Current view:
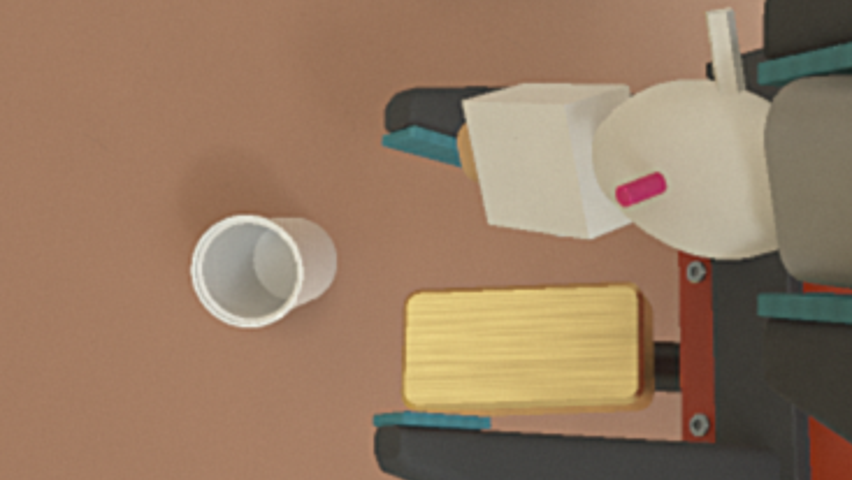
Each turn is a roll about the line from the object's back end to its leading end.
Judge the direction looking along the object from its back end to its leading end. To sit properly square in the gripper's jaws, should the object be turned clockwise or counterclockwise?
clockwise
